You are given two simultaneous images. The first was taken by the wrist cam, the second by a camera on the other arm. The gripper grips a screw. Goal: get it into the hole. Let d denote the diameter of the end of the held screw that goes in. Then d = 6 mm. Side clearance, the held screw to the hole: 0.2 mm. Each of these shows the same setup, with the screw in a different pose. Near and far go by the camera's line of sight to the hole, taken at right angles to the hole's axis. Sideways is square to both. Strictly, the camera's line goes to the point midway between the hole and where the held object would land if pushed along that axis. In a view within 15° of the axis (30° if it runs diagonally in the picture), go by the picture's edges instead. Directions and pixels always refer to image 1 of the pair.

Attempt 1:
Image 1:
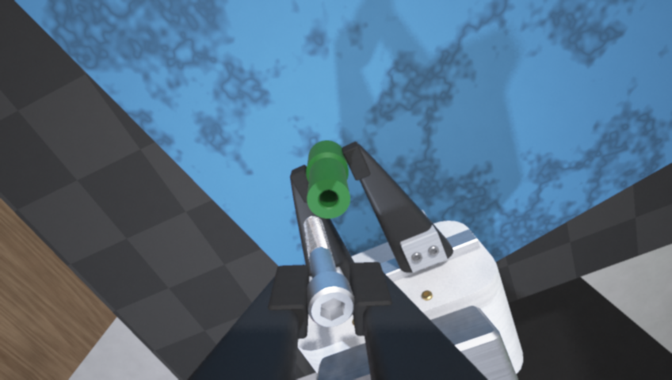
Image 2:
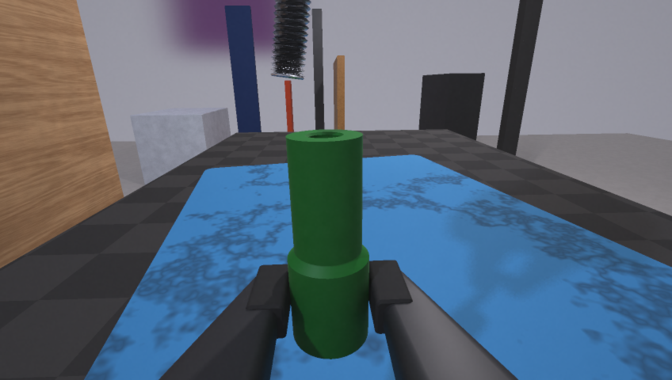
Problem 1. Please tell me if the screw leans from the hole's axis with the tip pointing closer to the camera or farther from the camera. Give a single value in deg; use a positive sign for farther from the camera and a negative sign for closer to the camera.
4

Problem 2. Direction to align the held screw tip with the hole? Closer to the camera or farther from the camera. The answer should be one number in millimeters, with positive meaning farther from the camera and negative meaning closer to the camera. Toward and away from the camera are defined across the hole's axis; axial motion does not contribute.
-4

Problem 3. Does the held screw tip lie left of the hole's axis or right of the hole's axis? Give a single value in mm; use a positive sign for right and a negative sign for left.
-5
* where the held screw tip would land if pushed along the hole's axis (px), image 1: (313, 209)
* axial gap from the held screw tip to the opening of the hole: 10 mm

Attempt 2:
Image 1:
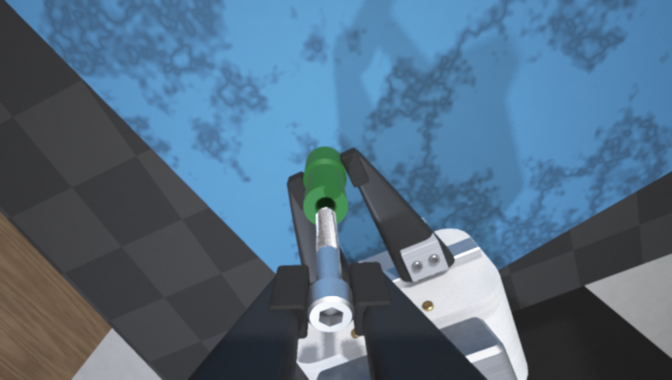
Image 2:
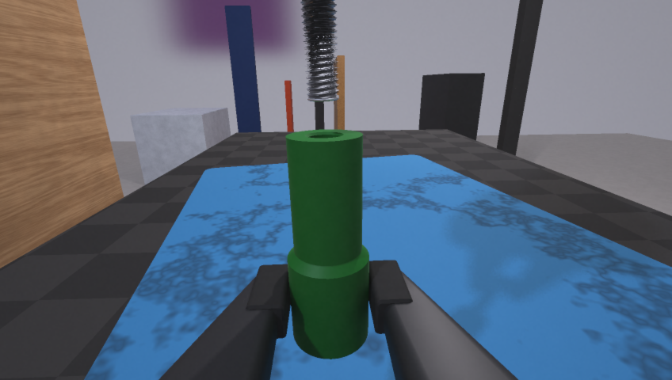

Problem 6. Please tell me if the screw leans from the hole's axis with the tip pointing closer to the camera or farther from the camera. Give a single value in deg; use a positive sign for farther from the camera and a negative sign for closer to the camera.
-4

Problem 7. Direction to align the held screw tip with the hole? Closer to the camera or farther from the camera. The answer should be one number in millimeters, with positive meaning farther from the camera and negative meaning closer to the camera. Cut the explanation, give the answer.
0

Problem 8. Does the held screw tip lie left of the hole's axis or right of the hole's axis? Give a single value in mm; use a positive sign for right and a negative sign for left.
0
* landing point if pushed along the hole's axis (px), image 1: (325, 206)
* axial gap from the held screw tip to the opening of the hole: 6 mm

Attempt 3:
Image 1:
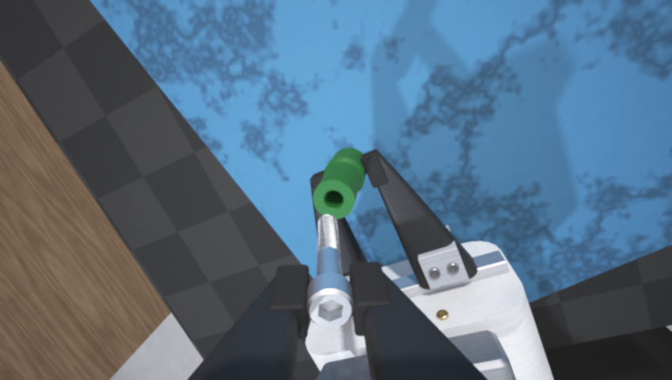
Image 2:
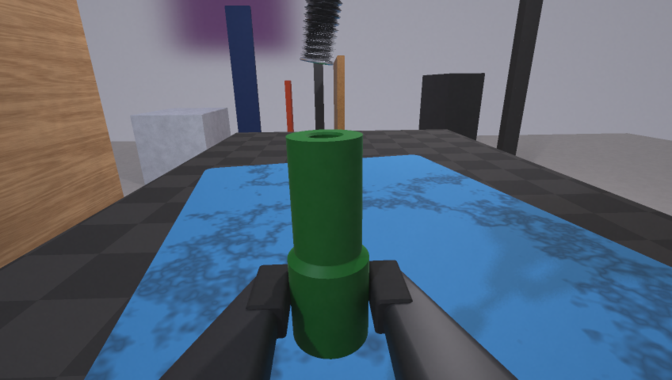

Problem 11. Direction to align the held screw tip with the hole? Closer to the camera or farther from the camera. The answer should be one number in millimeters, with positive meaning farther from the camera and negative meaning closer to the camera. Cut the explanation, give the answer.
-2

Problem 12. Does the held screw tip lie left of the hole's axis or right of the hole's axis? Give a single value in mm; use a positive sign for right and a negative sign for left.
1
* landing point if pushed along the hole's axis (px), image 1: (334, 207)
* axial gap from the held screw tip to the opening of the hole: 12 mm

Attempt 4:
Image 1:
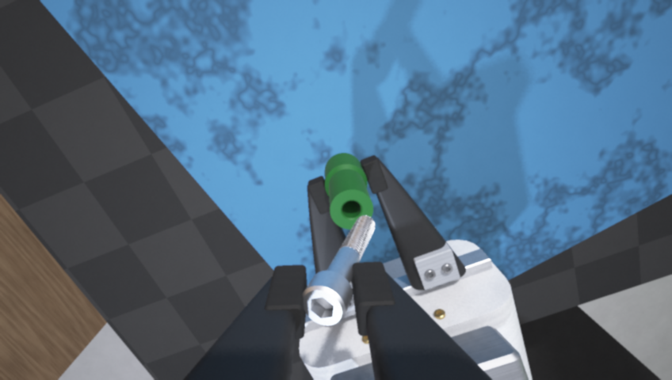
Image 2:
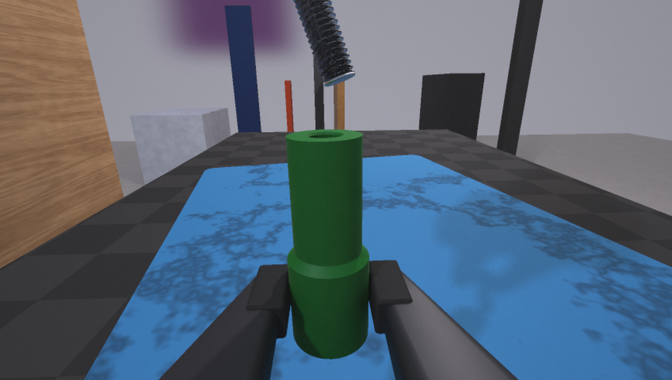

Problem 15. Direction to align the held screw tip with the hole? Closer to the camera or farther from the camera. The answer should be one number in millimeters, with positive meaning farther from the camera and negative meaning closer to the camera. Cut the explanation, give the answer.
-1

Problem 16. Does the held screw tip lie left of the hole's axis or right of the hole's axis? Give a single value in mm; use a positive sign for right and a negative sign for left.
3
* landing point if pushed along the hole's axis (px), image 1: (362, 211)
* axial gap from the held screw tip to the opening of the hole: 10 mm
